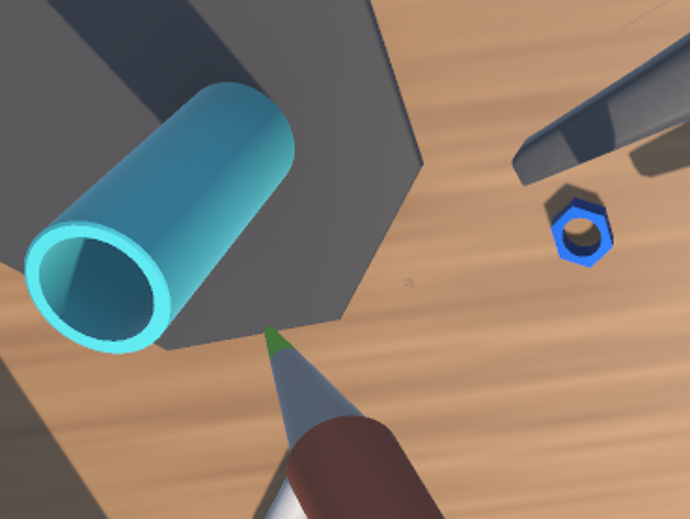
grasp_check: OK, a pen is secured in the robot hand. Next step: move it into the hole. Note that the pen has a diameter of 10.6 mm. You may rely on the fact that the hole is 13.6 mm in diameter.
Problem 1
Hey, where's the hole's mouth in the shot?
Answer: (97, 290)
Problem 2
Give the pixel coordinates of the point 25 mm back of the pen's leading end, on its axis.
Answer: (352, 478)
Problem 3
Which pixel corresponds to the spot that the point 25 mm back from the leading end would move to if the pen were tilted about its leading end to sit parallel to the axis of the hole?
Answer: (196, 446)
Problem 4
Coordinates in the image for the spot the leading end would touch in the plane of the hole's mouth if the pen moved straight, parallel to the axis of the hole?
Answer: (342, 214)
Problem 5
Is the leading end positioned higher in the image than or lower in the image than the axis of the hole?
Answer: Higher
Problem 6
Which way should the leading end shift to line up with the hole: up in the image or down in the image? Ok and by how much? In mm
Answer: Down, 8.9 mm
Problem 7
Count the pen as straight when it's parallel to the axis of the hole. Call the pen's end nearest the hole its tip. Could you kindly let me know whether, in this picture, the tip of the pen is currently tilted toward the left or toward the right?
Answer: The tip is tilted toward the left.
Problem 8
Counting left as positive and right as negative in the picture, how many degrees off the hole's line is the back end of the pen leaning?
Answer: -28°
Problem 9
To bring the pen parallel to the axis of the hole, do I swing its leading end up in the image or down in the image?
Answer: Down
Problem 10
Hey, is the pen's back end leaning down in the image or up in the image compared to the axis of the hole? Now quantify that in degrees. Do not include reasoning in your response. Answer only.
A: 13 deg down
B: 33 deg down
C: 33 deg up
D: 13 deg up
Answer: A
